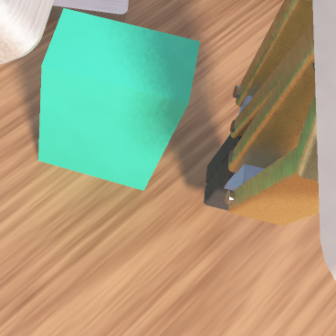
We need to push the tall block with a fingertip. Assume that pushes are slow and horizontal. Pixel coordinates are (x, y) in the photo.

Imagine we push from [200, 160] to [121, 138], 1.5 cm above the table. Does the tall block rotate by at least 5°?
No
